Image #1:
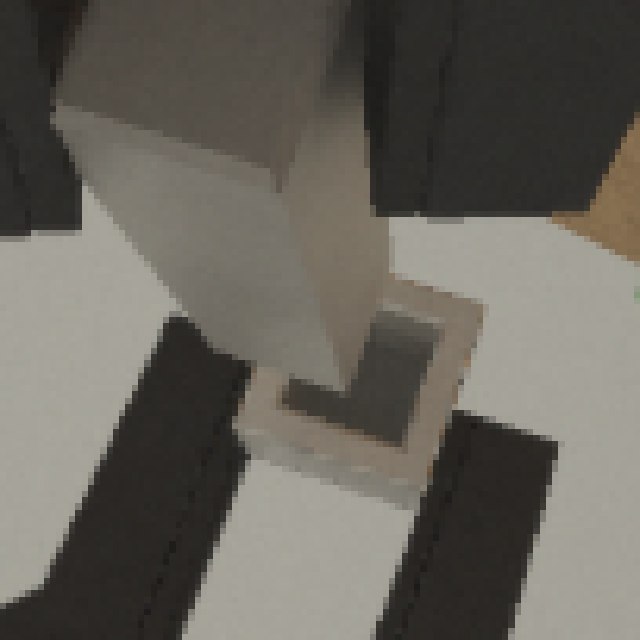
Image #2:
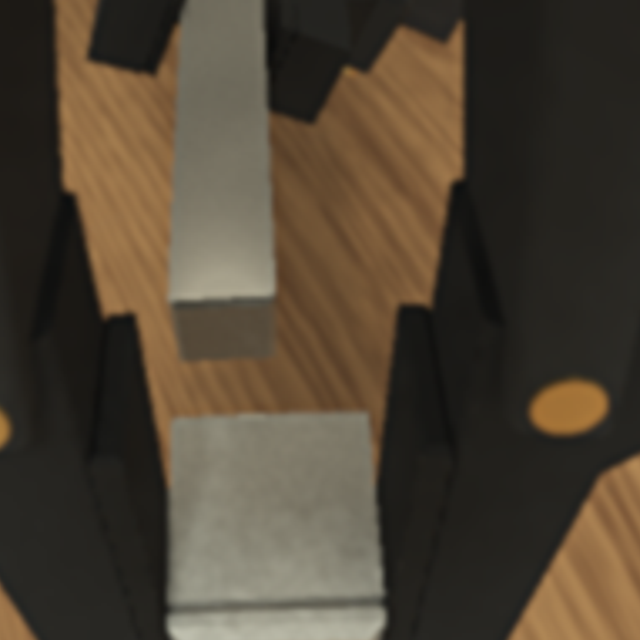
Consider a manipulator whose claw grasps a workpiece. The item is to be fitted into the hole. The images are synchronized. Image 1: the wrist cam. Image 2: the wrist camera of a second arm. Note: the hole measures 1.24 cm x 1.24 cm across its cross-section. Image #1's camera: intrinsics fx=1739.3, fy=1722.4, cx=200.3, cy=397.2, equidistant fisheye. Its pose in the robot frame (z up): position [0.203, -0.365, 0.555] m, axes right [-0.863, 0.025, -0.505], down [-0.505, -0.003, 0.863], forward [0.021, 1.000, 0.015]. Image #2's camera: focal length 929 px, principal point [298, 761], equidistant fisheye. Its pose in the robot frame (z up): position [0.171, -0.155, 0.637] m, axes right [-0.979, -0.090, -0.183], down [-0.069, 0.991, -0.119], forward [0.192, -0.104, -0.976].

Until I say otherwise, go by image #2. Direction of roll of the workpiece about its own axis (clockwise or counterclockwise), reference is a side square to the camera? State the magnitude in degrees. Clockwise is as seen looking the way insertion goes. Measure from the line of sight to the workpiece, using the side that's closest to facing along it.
clockwise, 3°
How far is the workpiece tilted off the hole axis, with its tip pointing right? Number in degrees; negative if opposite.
1
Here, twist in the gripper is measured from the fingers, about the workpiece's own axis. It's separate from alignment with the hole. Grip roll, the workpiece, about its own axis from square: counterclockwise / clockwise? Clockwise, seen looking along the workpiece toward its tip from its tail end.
clockwise
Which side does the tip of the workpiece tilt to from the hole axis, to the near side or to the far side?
far side
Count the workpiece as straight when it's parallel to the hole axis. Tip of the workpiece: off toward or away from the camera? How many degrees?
Away, 3°
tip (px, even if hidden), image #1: [304, 309]
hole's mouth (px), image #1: [361, 365]
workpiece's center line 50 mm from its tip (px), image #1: [249, 163]
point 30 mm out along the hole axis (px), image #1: [357, 298]
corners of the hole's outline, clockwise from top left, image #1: [321, 286], [442, 326], [401, 445], [279, 404]
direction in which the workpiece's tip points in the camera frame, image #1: [0.12, 0.12, 0.98]
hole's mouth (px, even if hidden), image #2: [271, 462]
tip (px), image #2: [224, 334]
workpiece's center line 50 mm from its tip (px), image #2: [224, 80]
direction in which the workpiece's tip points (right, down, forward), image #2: [0.04, 0.98, -0.19]
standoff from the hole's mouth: 1.84 cm
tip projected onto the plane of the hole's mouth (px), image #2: [225, 464]
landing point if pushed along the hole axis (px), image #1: [312, 348]
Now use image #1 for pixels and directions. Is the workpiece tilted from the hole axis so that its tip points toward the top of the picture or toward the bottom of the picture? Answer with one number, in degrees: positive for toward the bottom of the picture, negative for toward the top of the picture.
-2
